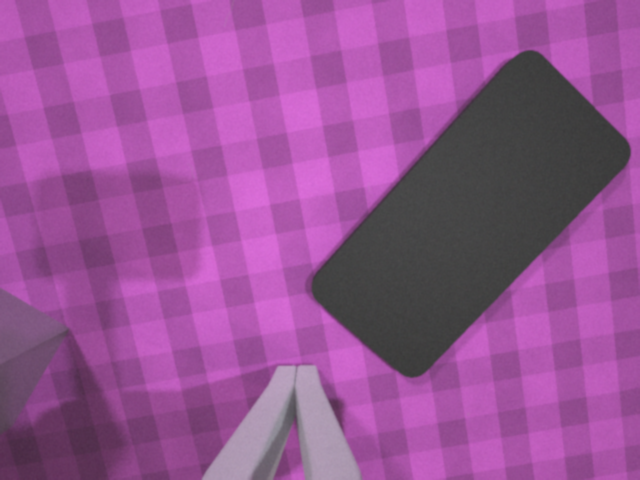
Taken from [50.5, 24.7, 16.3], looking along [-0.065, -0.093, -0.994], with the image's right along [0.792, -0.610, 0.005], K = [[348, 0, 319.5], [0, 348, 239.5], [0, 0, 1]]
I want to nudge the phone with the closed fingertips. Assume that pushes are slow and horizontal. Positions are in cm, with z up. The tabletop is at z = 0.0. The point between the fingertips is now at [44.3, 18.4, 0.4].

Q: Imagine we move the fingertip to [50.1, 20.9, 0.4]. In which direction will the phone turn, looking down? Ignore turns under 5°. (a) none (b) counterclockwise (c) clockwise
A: c

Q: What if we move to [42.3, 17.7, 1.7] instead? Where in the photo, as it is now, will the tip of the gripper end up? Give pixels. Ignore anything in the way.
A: [269, 435]

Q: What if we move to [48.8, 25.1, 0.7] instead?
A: [283, 214]
